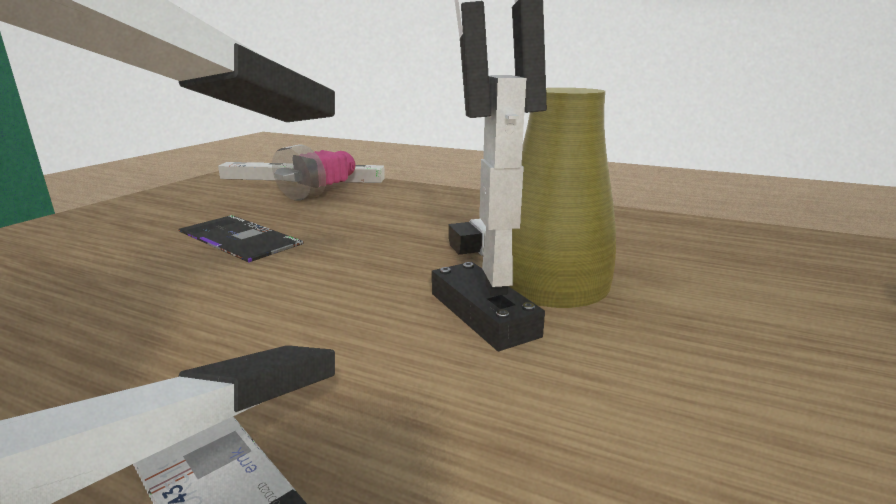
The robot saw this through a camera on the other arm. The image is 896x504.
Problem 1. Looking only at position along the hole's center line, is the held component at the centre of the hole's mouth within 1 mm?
no

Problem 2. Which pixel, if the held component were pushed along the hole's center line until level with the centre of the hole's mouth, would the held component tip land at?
(495,303)

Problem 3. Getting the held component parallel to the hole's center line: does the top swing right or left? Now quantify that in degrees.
0.0°

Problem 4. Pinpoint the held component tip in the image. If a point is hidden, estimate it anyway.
(496,290)

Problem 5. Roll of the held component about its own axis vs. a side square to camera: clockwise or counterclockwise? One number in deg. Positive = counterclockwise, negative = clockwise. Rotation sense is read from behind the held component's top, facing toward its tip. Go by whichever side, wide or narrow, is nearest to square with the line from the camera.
15.2

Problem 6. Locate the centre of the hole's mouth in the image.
(501,301)

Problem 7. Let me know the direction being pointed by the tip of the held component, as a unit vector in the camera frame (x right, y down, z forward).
[0.00, 0.93, 0.38]

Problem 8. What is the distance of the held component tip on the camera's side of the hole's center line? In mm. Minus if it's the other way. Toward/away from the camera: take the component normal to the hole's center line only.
2.1

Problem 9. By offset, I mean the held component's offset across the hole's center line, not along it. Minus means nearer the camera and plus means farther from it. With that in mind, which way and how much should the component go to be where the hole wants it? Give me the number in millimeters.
+2.1 mm

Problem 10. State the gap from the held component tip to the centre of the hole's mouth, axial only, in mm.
7.0 mm

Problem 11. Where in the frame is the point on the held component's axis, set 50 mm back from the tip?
(500,185)

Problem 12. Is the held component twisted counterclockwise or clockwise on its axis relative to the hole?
clockwise

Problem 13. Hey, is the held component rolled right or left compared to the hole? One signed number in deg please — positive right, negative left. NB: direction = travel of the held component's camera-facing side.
-19.5

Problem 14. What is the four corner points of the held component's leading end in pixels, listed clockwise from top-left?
(485,285), (501,284), (507,294), (491,295)

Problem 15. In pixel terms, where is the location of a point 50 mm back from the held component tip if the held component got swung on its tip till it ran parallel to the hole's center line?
(500,185)
